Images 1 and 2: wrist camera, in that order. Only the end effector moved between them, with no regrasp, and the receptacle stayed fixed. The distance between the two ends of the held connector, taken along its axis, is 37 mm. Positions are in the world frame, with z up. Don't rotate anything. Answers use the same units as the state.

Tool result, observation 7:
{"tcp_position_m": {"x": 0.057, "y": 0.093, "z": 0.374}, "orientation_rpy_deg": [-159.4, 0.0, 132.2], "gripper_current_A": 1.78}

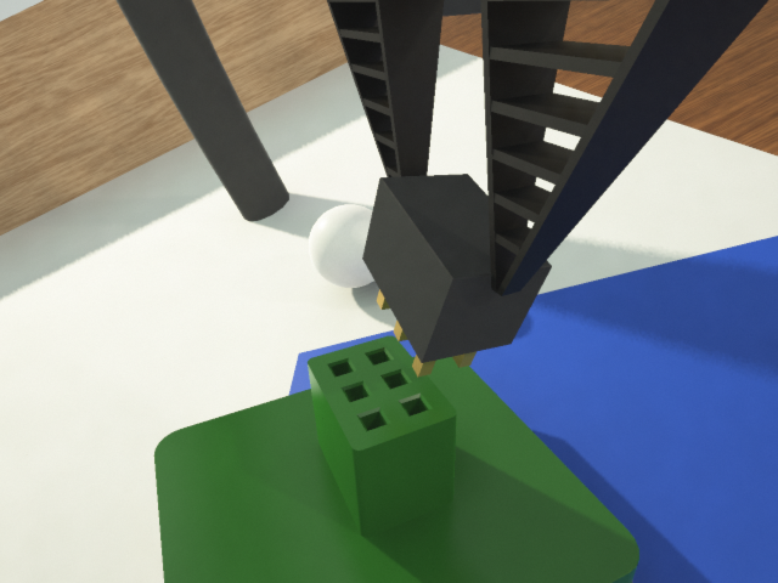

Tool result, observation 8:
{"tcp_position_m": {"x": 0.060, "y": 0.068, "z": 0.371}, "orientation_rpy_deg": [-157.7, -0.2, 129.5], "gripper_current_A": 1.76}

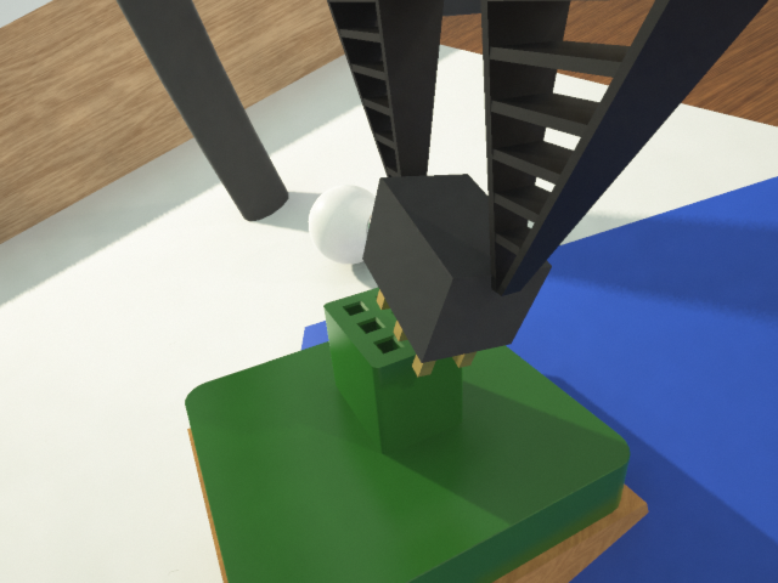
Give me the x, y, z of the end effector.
{"x": 0.060, "y": 0.068, "z": 0.371}
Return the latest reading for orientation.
[-157.7, -0.2, 129.5]
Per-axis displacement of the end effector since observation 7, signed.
{"x": 0.003, "y": -0.025, "z": -0.003}
